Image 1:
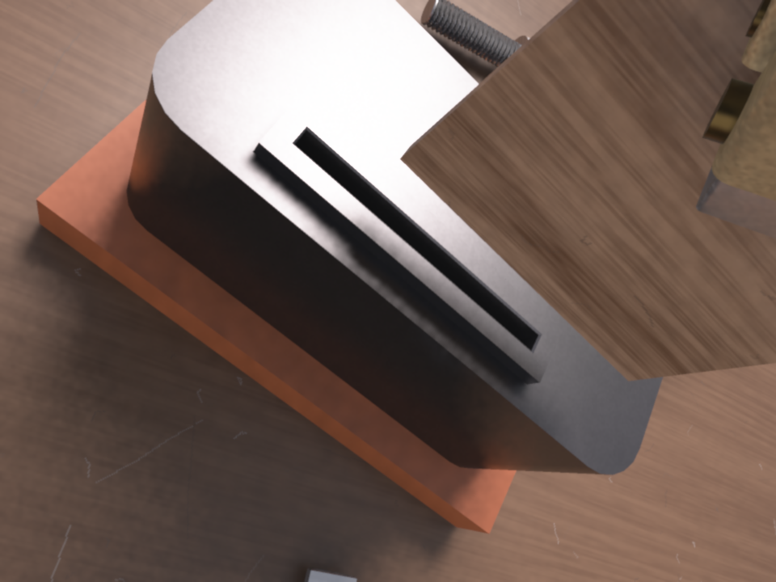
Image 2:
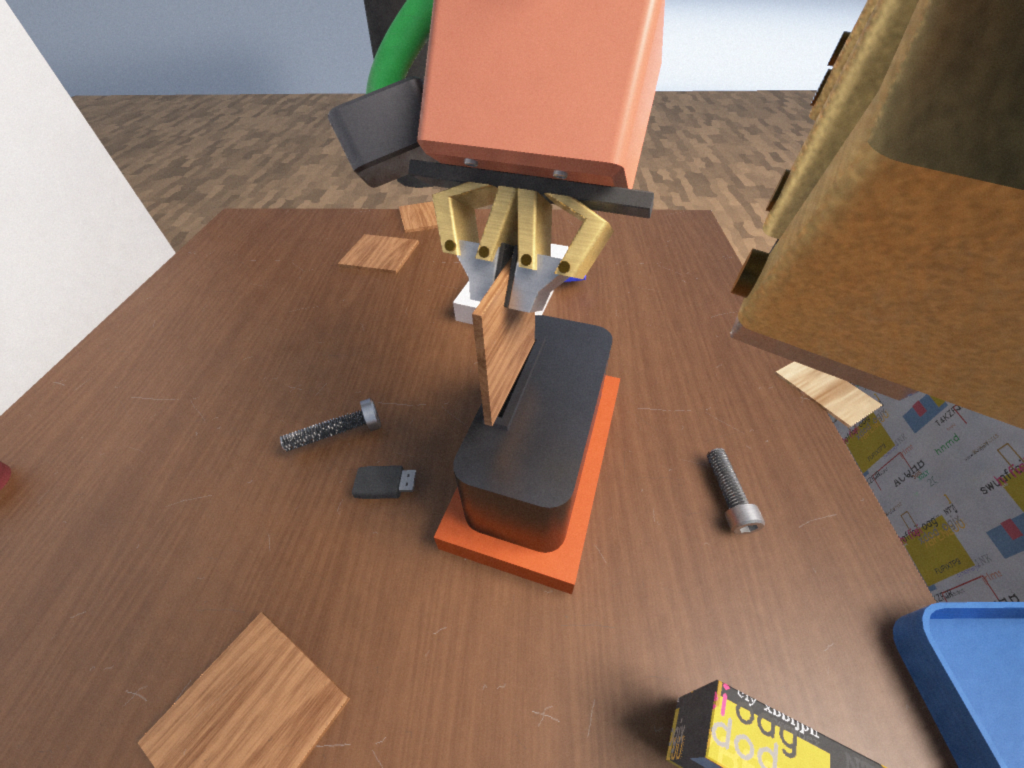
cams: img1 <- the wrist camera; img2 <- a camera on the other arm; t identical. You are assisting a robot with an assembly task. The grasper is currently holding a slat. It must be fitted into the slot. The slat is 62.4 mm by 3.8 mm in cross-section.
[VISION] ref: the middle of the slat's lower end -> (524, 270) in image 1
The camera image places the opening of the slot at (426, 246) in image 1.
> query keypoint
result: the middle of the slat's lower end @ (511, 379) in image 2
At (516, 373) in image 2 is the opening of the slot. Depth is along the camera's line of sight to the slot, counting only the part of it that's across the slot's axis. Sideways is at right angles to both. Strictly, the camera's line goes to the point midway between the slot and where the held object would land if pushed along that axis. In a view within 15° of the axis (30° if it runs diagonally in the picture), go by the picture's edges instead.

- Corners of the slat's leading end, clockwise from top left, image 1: (409, 146), (633, 366), (627, 381), (398, 159)
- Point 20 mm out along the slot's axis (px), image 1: (489, 210)
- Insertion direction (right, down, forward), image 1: [-0.47, 0.22, 0.86]
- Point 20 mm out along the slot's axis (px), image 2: (516, 348)
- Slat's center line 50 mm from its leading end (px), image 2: (509, 301)
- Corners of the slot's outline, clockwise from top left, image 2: (529, 337), (536, 338), (501, 417), (494, 415)
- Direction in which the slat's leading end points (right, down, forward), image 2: [0.02, 0.68, 0.74]
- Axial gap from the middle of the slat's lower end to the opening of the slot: 12 mm
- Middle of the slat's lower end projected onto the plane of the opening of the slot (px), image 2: (512, 394)
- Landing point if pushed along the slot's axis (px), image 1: (486, 285)
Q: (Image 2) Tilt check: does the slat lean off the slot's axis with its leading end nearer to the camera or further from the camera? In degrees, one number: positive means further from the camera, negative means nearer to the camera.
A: 0
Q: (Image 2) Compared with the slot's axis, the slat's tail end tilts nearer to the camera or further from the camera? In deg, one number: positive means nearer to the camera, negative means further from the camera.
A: 0
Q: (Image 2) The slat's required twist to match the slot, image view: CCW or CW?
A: CCW
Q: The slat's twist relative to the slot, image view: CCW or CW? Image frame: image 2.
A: CW
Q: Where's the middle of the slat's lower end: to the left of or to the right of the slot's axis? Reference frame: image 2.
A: Left
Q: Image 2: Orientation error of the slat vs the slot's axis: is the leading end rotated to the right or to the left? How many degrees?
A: 0°
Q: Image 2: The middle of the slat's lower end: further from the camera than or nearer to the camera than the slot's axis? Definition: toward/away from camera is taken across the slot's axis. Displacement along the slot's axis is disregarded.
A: Nearer
